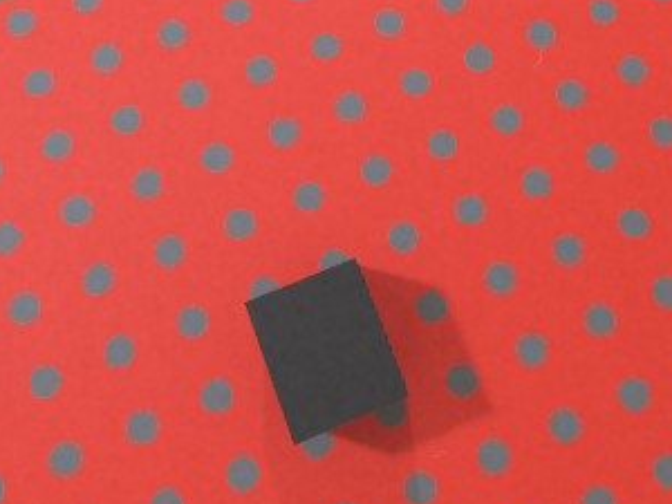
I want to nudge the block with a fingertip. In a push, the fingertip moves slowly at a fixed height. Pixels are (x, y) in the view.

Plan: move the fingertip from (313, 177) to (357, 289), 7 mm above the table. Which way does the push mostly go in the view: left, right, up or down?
down

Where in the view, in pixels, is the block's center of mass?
(329, 345)

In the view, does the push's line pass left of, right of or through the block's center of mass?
Right of it

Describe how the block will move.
It slides, and turns clockwise by about 25° (seen from above).
